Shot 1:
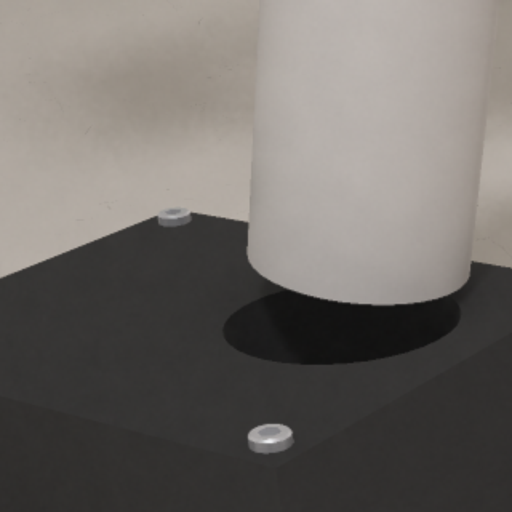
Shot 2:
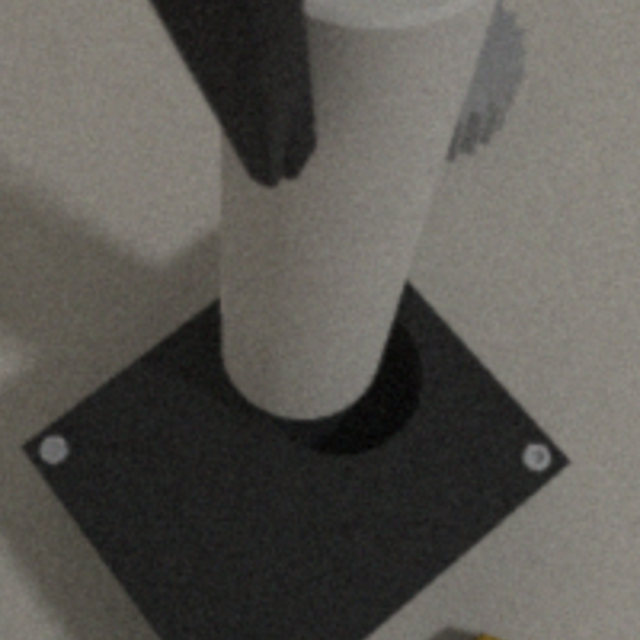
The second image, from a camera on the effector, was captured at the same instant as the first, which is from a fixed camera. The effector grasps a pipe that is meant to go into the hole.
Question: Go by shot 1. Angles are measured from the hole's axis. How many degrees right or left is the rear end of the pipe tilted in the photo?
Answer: 9° right.
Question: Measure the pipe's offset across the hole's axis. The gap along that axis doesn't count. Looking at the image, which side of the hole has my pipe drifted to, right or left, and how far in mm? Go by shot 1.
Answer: Right, 3 mm
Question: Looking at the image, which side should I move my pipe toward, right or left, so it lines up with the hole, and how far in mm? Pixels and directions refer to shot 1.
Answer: Left, 3 mm
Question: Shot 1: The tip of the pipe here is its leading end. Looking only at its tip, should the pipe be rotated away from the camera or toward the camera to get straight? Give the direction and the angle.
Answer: Toward the camera, 3°
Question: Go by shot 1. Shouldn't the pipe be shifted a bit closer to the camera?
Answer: Yes
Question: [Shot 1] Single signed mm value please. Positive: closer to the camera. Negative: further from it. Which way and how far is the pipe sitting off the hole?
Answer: -10
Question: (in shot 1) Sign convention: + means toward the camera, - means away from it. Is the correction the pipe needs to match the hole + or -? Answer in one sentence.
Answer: The correction is +.
